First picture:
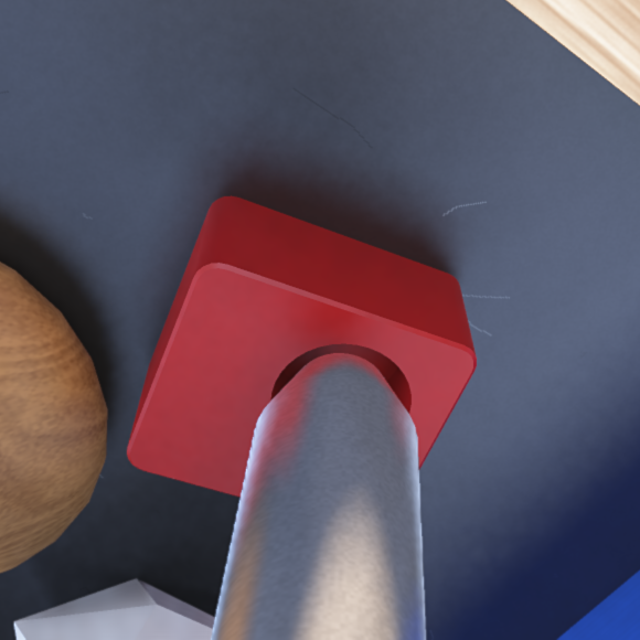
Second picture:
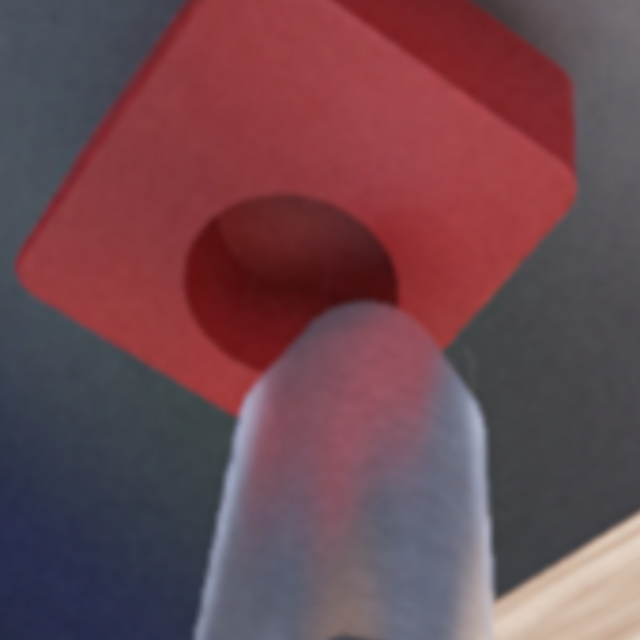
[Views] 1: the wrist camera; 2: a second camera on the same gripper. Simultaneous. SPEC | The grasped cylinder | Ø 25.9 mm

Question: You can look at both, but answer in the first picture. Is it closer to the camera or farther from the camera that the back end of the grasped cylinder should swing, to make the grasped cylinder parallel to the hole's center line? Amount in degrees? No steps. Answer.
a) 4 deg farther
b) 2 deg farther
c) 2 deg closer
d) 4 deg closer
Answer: a
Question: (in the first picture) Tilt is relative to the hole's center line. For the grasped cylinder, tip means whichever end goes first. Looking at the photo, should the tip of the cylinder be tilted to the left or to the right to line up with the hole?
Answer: To the left.
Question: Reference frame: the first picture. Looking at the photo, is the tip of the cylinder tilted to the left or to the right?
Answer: To the right.
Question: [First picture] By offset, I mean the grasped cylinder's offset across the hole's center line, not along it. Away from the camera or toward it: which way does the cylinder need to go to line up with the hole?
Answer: away
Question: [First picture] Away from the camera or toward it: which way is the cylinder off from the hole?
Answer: toward
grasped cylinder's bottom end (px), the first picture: (340, 394)
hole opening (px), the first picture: (341, 402)
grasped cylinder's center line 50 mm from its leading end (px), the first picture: (323, 601)
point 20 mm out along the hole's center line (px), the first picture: (343, 472)
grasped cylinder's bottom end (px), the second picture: (366, 365)
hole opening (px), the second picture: (291, 289)
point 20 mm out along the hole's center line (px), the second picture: (263, 386)
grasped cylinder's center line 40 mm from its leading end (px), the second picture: (350, 599)
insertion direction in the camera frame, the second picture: [0.02, -0.49, 0.87]
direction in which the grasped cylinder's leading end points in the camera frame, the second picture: [-0.05, -0.45, 0.89]
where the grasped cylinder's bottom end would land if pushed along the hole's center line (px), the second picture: (378, 307)
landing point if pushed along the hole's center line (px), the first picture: (339, 355)
